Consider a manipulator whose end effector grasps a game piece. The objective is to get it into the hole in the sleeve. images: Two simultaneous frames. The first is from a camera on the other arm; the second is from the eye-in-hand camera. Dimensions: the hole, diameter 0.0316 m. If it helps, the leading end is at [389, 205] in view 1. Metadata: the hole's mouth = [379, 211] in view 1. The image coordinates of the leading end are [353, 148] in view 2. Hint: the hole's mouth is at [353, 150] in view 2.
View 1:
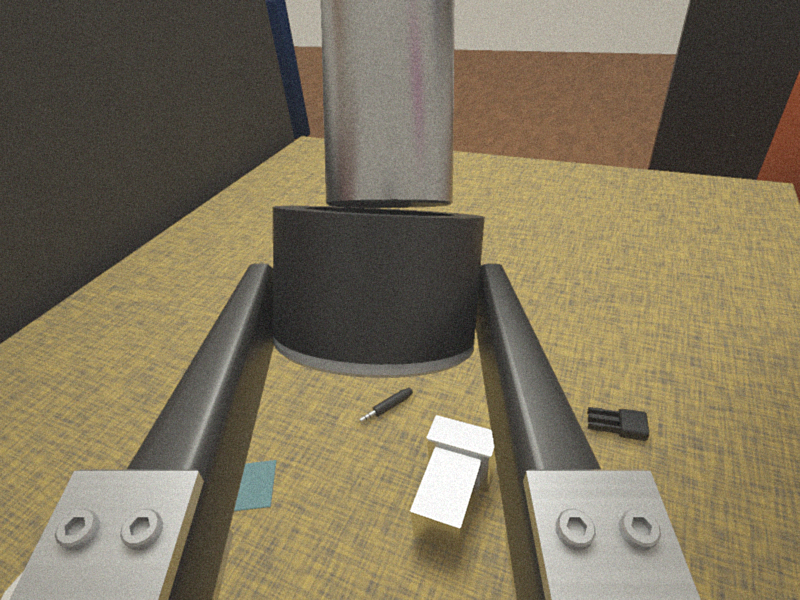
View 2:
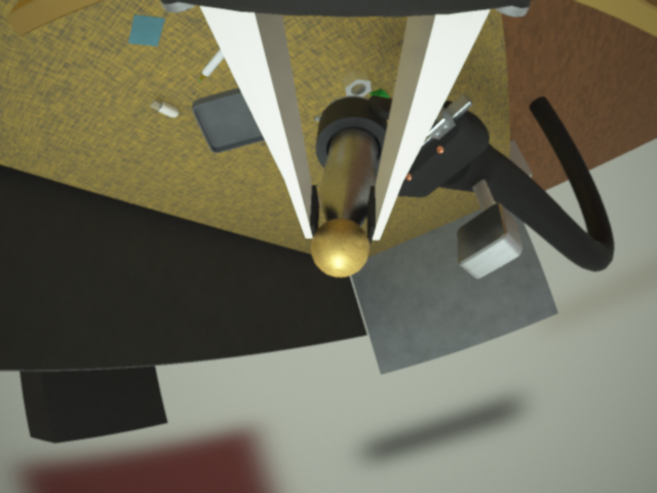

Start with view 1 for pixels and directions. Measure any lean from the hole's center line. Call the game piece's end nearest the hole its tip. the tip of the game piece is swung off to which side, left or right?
right
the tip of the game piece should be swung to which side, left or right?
left
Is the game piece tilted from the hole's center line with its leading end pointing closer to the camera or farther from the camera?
Closer
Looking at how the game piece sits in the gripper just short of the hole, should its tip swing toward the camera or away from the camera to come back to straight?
Its tip should swing 4° away from the camera.
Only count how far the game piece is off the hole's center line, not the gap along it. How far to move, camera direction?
1.3 mm toward the camera.
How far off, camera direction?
1.3 mm too far from the camera.
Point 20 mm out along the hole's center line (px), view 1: [383, 111]
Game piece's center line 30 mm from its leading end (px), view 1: [388, 56]
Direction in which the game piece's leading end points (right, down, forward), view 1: [0.01, 0.99, 0.14]
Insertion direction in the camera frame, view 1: [-0.05, 0.98, 0.21]
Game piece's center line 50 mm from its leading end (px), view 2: [345, 208]
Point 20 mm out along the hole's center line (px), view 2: [354, 171]
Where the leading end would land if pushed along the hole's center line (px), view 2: [353, 147]
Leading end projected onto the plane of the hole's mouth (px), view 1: [389, 211]
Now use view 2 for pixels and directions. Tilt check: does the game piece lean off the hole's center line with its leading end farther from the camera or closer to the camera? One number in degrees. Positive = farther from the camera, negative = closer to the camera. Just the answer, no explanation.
0
